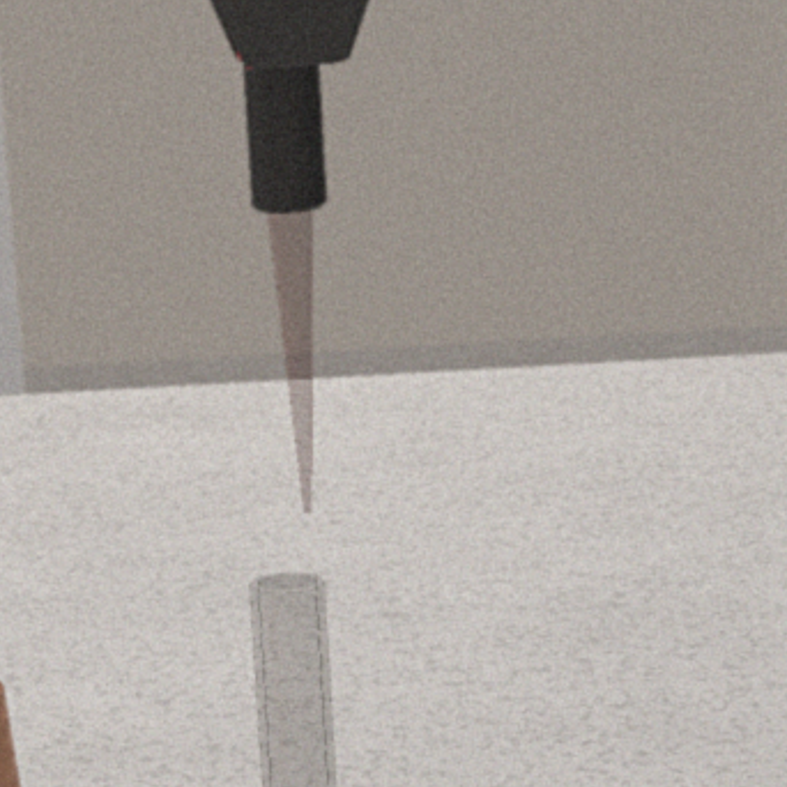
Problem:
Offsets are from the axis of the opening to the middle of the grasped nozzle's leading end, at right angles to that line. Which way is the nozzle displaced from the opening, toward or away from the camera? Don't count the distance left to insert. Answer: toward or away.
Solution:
toward
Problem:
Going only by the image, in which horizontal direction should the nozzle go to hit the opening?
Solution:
Leftward
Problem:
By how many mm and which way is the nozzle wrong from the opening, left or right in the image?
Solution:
4.5 mm right
